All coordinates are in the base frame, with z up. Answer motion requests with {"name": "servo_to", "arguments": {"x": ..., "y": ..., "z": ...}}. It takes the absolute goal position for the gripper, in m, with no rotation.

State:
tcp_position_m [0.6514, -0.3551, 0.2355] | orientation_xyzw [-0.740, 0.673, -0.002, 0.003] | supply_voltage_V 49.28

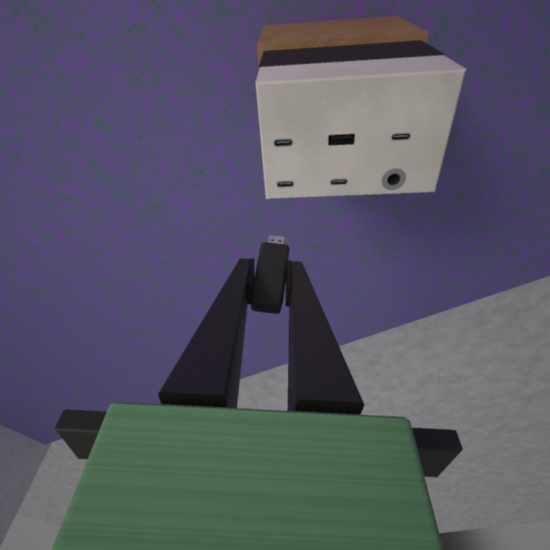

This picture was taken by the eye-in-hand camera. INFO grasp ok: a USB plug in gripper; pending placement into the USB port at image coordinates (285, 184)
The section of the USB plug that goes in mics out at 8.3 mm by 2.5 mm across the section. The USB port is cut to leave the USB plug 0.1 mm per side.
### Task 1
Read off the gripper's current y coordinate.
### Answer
-0.3551 m
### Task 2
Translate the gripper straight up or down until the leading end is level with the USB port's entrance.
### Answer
{"name": "servo_to", "arguments": {"x": 0.6514, "y": -0.3551, "z": 0.2038}}
